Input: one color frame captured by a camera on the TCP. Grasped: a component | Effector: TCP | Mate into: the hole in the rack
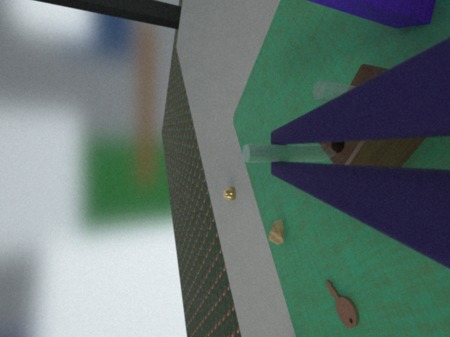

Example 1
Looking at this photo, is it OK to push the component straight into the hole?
No. Move the component 5.8 mm toward the top of the picture and 1.6 mm away from the viewer. Then guide it straight in.
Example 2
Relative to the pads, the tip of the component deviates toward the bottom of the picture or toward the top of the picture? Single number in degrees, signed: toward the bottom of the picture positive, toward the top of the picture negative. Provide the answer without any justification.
0
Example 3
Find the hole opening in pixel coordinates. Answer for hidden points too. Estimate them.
(337, 143)
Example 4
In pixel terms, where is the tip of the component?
(334, 152)
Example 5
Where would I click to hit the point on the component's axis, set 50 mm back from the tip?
(259, 153)
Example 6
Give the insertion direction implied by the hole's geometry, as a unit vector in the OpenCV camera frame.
[0.88, -0.01, 0.47]
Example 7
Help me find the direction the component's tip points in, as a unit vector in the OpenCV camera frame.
[0.88, 0.00, 0.48]
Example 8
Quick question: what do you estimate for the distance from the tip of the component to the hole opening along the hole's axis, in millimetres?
3.7 mm
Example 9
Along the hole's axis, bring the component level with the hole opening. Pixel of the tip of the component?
(339, 152)
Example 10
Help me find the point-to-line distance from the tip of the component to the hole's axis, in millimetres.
6.0 mm
